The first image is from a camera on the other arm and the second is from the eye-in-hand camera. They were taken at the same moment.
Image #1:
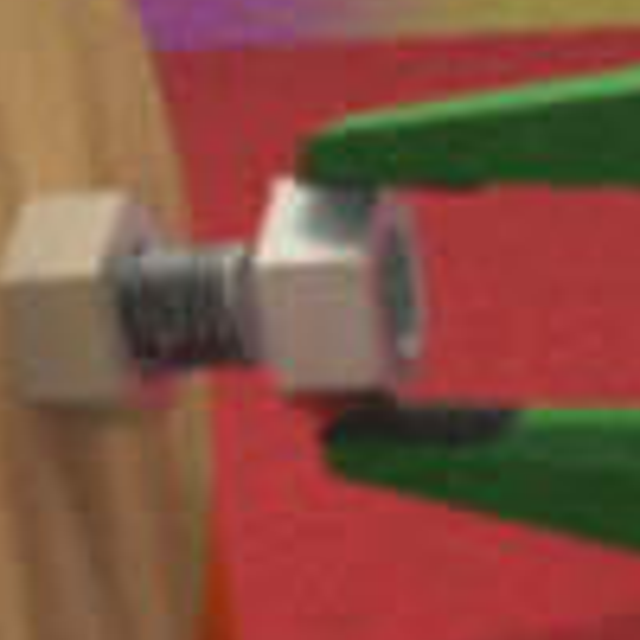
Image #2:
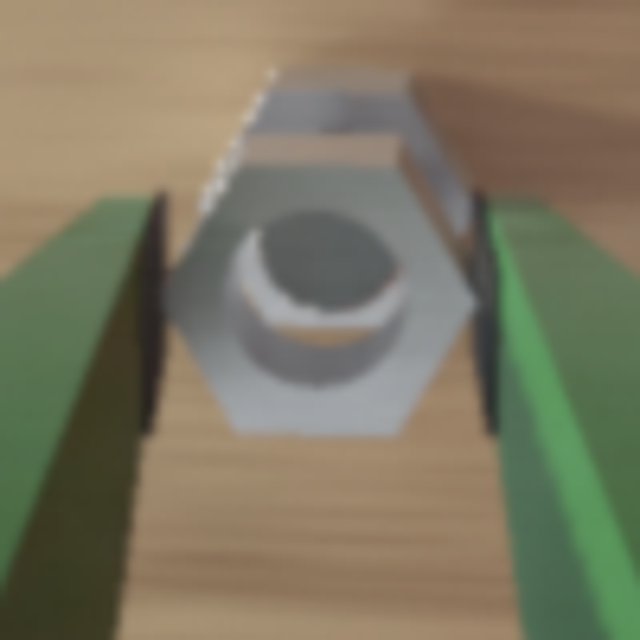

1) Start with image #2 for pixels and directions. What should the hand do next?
It's lined up and straight, so guide it straight on.
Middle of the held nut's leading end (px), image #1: (291, 303)
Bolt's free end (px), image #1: (253, 305)
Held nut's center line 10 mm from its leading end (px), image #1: (395, 297)
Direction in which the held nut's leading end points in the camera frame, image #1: [-0.97, 0.00, 0.23]
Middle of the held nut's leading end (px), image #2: (324, 260)
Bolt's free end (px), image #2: (328, 243)
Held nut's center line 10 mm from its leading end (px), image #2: (316, 299)
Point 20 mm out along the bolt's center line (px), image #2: (310, 321)
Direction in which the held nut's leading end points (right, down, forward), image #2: [0.06, -0.12, 0.99]
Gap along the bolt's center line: 0.0038 m
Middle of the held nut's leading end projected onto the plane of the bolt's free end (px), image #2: (327, 247)
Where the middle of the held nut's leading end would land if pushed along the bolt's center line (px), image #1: (252, 305)
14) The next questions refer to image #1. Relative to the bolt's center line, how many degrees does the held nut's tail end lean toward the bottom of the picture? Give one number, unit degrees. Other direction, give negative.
0.0
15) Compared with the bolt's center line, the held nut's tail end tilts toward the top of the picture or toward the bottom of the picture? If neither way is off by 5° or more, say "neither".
neither
